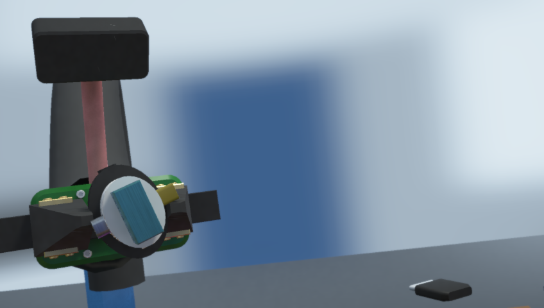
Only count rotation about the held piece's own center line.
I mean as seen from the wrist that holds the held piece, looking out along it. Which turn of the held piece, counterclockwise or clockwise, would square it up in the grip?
counterclockwise

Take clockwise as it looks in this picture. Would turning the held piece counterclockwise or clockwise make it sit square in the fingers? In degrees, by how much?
18 deg clockwise
